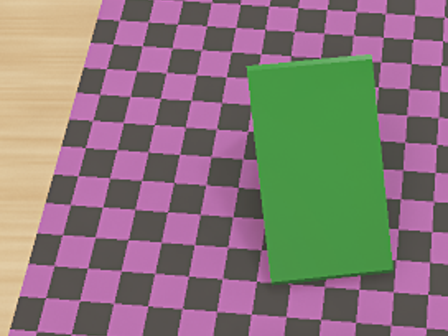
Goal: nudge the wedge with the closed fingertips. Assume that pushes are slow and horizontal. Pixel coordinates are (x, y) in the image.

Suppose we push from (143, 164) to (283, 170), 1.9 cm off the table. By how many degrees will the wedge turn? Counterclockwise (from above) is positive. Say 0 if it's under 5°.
21
